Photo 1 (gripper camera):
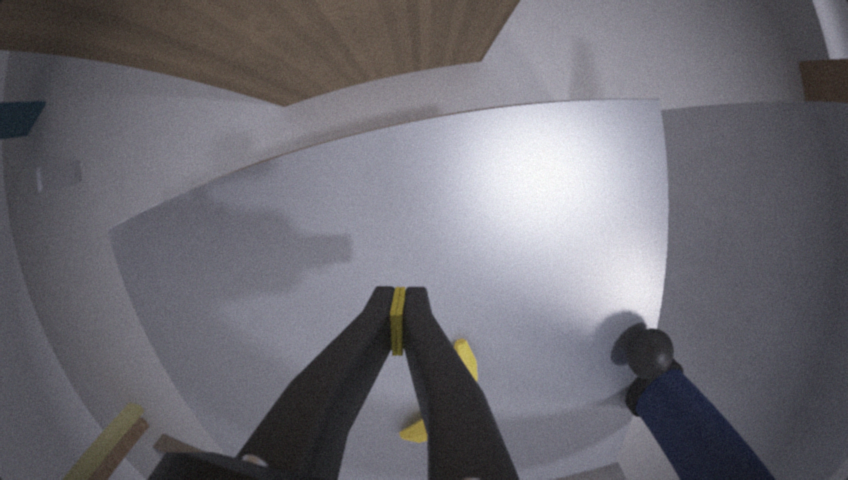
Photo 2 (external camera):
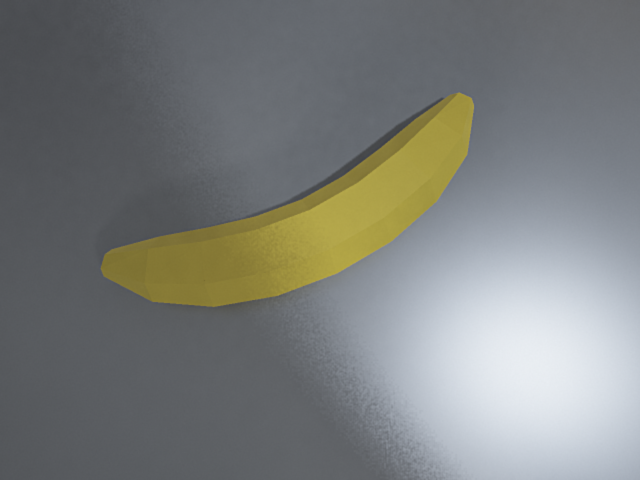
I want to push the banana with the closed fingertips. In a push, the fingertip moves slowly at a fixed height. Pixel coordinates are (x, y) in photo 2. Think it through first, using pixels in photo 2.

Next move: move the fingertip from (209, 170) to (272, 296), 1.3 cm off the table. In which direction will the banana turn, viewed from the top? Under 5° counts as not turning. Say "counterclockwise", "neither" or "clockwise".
Center of mass: (311, 221)
Looking along the push, its line passes 2.4 cm right of the center of mass.
Pushing on the right turns it counterclockwise.
Answer: counterclockwise
